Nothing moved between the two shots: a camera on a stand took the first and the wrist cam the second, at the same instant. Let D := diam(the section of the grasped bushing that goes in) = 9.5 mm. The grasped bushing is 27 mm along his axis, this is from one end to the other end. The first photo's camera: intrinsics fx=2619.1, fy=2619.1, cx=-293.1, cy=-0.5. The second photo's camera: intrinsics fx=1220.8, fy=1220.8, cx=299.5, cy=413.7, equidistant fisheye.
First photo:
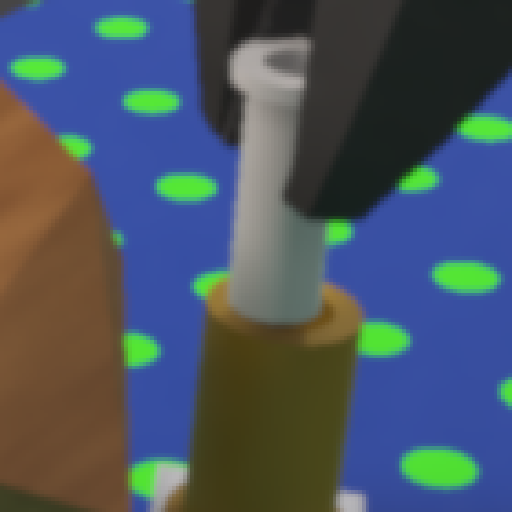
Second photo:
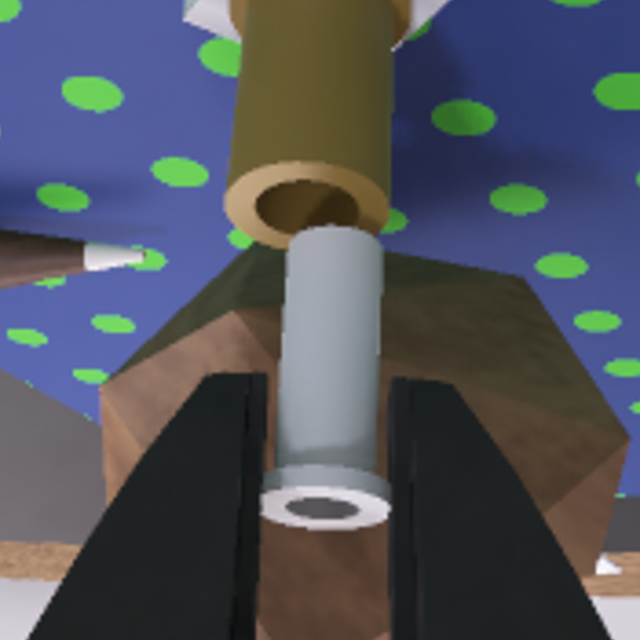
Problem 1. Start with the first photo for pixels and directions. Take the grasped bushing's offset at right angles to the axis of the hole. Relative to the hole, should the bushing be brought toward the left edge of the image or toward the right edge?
It should be brought toward the right edge.
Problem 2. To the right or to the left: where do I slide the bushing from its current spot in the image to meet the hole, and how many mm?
To the right, 1.1 mm
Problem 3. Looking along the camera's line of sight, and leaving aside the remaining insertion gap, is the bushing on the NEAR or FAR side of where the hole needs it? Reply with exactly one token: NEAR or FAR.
NEAR
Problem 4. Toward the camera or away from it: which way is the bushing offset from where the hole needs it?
Toward
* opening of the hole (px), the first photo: (284, 306)
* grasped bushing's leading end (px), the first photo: (274, 301)
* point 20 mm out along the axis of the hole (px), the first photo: (306, 136)
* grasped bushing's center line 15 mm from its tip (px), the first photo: (287, 173)
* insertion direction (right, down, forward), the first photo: [-0.03, 0.93, 0.37]
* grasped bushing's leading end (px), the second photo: (335, 249)
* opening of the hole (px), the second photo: (307, 209)
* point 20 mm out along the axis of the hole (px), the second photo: (295, 391)
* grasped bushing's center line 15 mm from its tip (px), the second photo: (328, 385)
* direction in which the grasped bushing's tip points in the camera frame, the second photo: [0.05, -0.93, 0.37]
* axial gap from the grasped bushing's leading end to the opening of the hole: 2.6 mm
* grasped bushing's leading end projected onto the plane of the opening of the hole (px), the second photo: (336, 228)
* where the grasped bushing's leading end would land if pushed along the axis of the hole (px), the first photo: (271, 323)
